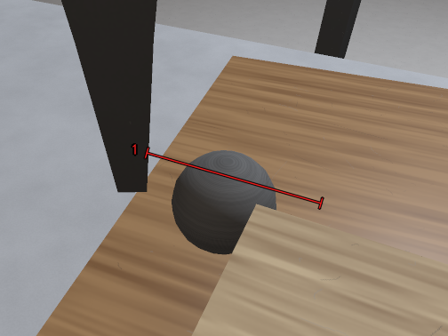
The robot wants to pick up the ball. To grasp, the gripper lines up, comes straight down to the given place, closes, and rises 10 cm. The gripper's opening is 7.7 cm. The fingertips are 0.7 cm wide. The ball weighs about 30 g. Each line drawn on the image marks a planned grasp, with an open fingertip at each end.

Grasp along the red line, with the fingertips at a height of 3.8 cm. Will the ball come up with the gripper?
No
